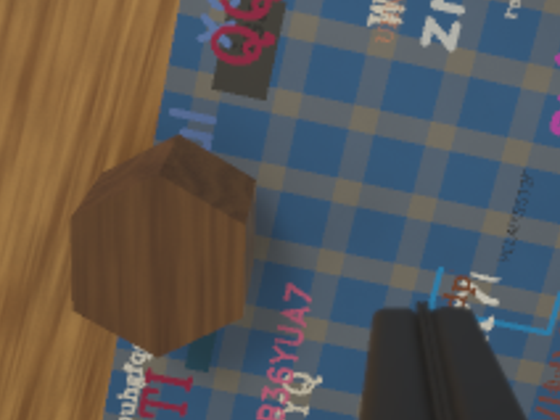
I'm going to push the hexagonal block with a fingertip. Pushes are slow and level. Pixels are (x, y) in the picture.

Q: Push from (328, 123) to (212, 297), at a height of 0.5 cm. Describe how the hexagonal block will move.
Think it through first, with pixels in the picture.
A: In the picture, it goes mostly down.
The center of mass is at (168, 241). Projected to the push's height, it's at (176, 223).
The push's line passes right of the center of mass.
Pushing down, right of the center of mass, turns it clockwise.
Answer: It slides, and turns clockwise by about 50° (seen from above).
